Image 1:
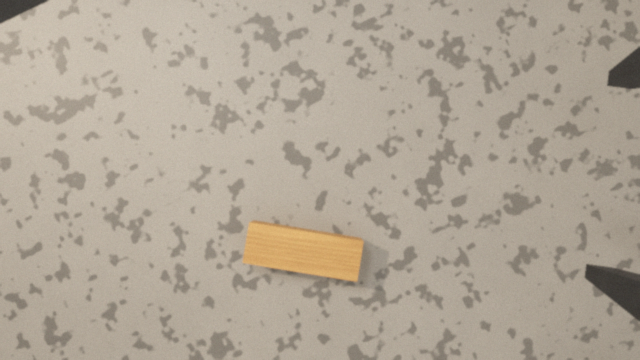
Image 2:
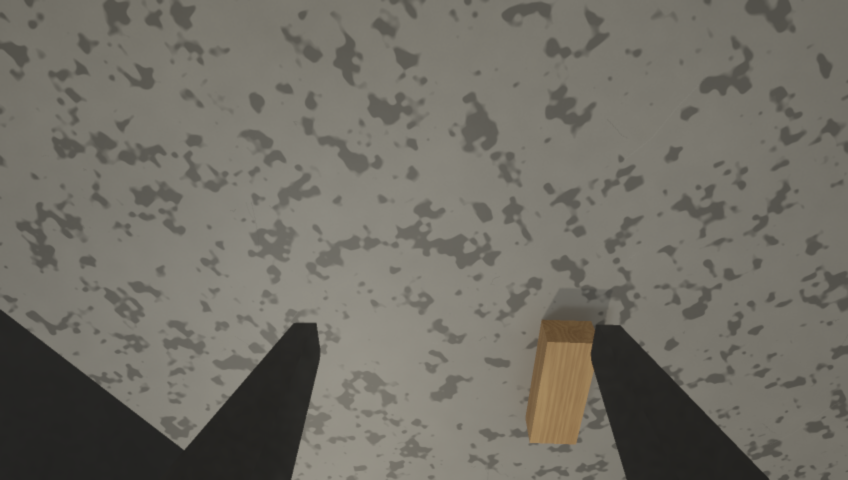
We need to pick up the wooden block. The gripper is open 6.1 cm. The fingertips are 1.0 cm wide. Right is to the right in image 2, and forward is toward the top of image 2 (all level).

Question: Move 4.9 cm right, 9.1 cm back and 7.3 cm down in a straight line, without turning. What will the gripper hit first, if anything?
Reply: Nothing
